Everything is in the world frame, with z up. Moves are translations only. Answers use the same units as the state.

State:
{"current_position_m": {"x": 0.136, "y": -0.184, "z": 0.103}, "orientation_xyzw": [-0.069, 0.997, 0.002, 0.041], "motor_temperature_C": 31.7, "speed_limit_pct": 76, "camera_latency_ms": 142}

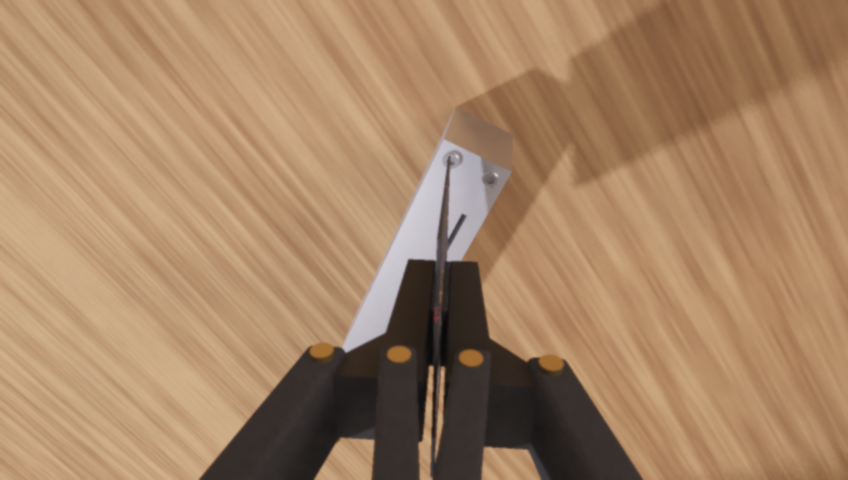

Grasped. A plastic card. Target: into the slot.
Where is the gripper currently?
{"x": 0.136, "y": -0.184, "z": 0.103}

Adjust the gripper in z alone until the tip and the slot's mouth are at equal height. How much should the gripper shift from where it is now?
{"x": 0.000, "y": 0.000, "z": -0.016}

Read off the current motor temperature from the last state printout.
31.7 C
